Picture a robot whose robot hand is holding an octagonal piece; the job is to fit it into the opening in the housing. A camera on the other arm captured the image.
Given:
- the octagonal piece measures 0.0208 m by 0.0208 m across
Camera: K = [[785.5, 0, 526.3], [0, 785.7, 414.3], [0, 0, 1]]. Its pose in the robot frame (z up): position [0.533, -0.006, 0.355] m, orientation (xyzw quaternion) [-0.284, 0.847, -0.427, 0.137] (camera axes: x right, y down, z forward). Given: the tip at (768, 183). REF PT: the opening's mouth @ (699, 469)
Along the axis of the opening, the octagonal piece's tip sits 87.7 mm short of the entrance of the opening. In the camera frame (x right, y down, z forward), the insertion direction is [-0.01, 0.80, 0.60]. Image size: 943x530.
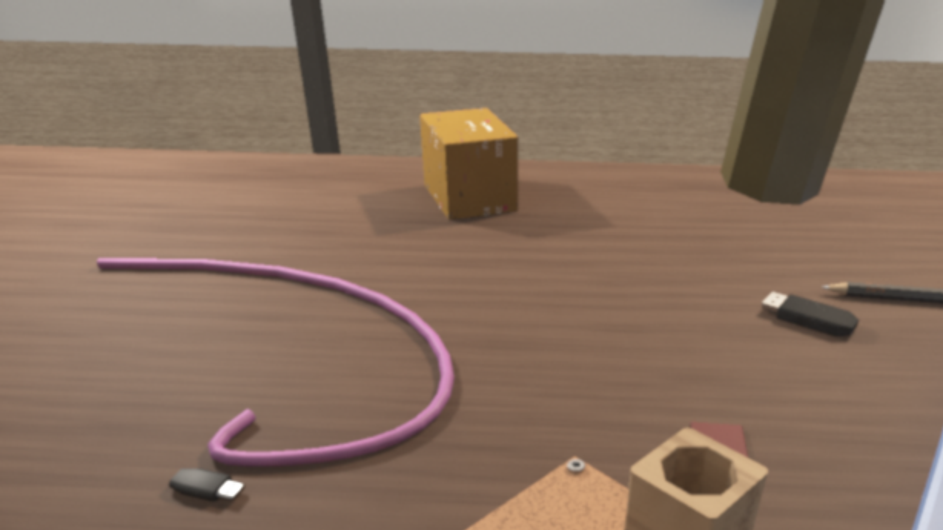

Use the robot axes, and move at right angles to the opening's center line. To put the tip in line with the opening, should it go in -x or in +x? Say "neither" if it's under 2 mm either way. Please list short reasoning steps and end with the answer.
Move right ≈ -3.5 mm, along [-0.94, -0.34, 0.00]
Move away from the camera ≈ 1.4 mm, along [0.34, -0.94, 0.00]
x: -3.5 × -0.94 + 1.4 × 0.34 = 3.8 mm
So: +x
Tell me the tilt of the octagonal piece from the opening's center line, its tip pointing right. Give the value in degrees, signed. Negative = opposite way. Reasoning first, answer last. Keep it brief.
Tip at (768, 183)
30 mm back along its center line: (810, 43)
If it were straight, that would be at (797, 39)
The difference has a component of 13.4 px right
At about 5.11 px/mm, that's 13.4 / 5.11 = 2.6 mm
Its top leans asin(2.6 / 30) = 5° that way, so its tip points left
So: -5
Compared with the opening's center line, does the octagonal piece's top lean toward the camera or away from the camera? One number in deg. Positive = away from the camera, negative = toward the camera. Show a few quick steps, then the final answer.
Tip at (768, 183)
30 mm back along its center line: (810, 43)
If it were straight, that would be at (797, 39)
The difference has a component of 1.5 px toward the camera
At about 1.0 px/mm, that's 1.5 / 1.0 = 1.5 mm
Its top leans asin(1.5 / 30) = 3° that way, so its tip points away from the camera
So: -3
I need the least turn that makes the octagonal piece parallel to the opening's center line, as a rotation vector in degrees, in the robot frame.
[1, 6, 0]
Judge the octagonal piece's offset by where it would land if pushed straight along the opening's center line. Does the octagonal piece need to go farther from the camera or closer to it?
Farther from the camera, by 1.4 mm.
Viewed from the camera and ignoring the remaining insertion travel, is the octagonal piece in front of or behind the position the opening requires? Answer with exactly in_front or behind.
in_front
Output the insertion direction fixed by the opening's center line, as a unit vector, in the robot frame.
[0.00, 0.00, -1.00]
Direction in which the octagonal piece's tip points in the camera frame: [-0.08, 0.75, 0.65]
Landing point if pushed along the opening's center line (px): (710, 475)
